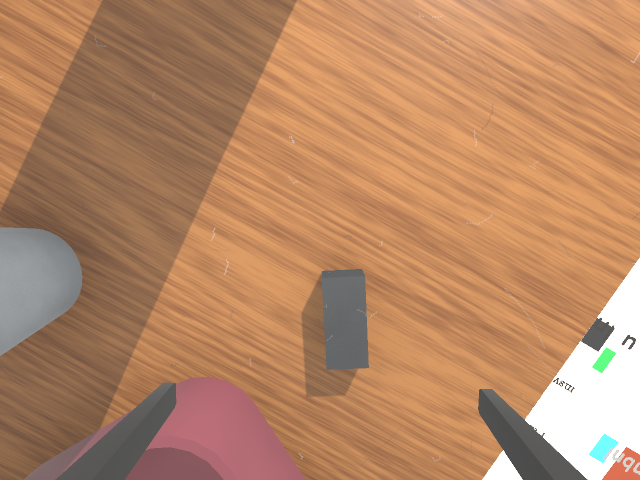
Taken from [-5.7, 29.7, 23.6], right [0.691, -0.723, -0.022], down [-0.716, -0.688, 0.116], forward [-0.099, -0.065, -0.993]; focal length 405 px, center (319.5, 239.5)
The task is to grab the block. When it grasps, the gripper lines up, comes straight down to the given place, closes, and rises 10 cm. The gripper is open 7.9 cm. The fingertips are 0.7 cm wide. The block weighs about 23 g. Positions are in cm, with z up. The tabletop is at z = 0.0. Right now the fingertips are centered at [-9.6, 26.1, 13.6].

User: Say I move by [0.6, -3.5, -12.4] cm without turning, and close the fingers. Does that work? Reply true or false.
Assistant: true
